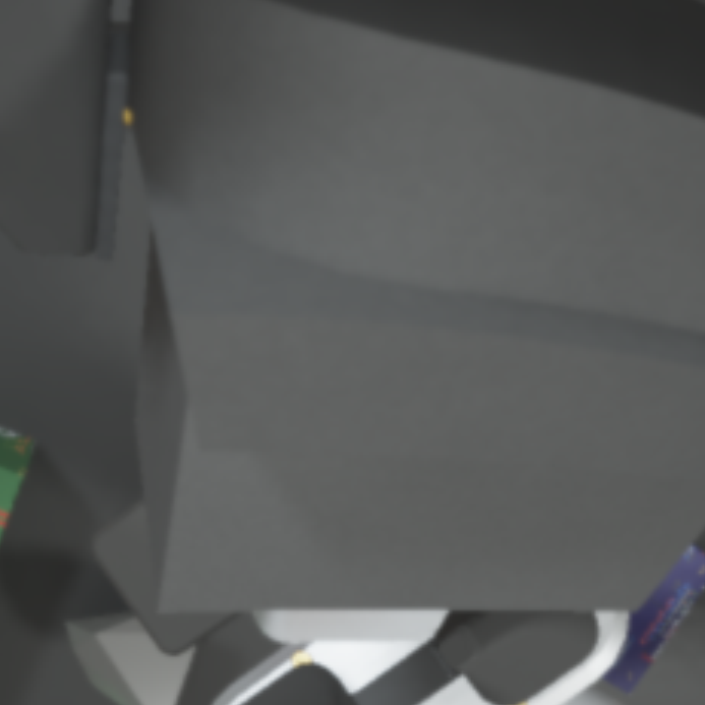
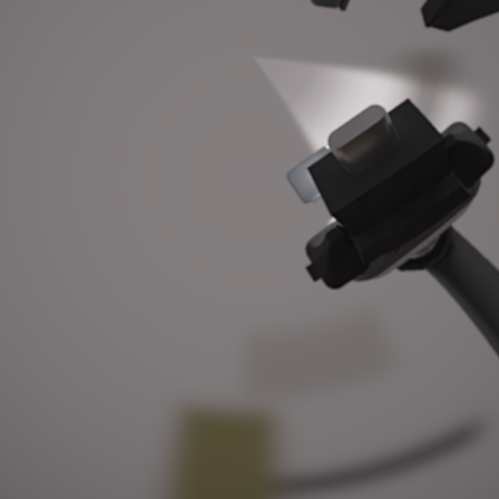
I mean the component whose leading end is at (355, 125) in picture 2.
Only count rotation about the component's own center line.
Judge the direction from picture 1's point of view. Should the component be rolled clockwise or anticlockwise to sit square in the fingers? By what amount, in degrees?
Clockwise, 5°
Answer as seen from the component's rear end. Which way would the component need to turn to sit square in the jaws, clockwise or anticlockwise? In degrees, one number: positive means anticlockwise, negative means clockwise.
-5
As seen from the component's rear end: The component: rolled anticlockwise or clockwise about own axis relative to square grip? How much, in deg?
Anticlockwise, 5°
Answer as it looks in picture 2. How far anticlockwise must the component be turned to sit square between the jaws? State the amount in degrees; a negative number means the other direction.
+5
